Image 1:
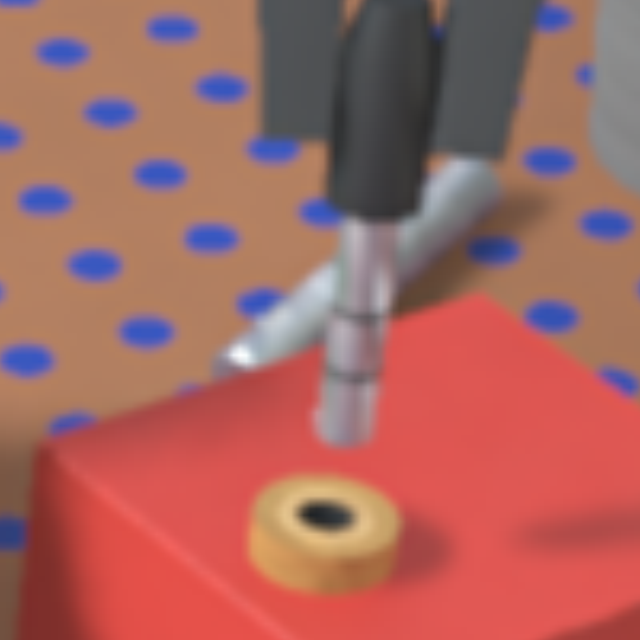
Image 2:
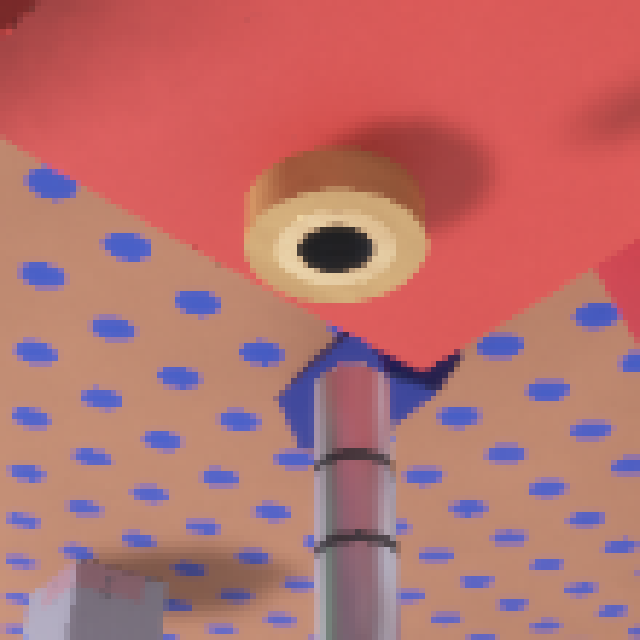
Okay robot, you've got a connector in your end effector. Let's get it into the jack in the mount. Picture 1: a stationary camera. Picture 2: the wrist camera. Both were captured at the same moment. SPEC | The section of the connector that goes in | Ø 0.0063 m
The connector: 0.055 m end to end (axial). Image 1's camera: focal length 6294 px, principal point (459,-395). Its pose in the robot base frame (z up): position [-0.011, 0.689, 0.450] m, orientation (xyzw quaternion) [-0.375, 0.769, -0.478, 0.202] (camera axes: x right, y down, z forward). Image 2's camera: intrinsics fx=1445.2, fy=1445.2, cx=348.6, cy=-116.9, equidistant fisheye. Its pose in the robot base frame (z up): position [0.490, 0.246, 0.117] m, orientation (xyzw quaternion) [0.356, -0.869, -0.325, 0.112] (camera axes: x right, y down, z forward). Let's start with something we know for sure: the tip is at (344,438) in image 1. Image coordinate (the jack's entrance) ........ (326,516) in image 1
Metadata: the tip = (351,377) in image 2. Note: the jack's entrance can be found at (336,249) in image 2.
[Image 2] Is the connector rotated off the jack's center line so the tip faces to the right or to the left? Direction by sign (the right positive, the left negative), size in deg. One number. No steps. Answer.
0.2

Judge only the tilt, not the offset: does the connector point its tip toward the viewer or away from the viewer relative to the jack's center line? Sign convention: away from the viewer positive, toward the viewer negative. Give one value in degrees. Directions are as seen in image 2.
-0.3

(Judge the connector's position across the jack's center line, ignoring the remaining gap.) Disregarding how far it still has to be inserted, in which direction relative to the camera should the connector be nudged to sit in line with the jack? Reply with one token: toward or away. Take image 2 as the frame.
toward

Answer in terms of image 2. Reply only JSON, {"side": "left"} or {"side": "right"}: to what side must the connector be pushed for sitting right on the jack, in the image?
{"side": "left"}

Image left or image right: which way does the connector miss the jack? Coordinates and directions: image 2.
Image right
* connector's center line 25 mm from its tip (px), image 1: (368,239)
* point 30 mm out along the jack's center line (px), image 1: (356,280)
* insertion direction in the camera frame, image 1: [-0.12, 0.91, 0.41]
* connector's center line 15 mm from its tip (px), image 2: (355,532)
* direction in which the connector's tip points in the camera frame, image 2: [-0.02, -0.60, 0.80]
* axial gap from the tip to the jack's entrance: 11.9 mm
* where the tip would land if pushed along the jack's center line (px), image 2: (348,268)
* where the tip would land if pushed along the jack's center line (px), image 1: (332,531)

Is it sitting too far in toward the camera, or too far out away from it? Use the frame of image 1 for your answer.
Too far in toward the camera

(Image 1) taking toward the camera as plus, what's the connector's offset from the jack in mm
+2.8 mm
